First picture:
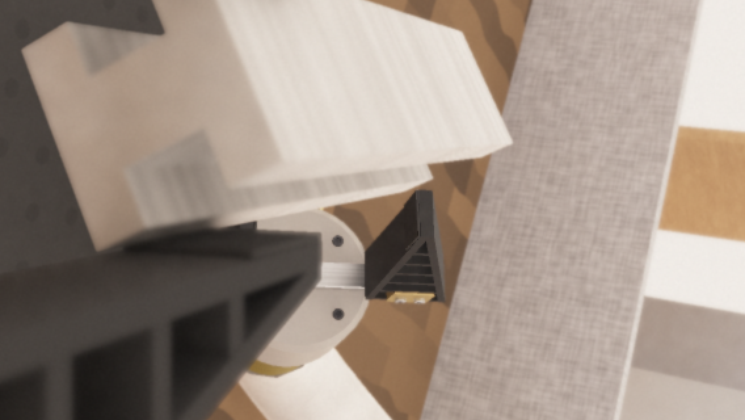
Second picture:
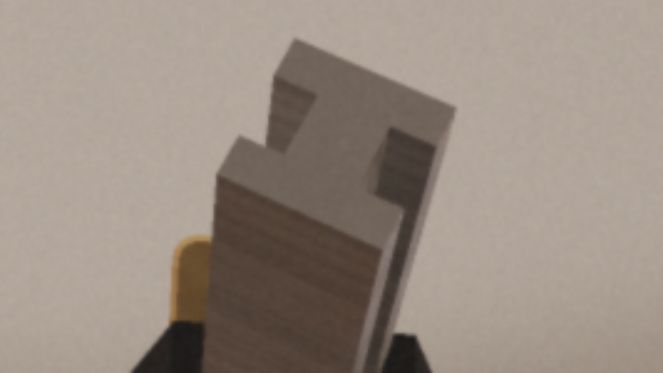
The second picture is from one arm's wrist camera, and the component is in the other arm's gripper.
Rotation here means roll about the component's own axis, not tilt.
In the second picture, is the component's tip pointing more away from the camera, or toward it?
toward

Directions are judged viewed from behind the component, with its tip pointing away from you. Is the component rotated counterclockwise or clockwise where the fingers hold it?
counterclockwise

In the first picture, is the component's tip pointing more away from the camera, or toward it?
away
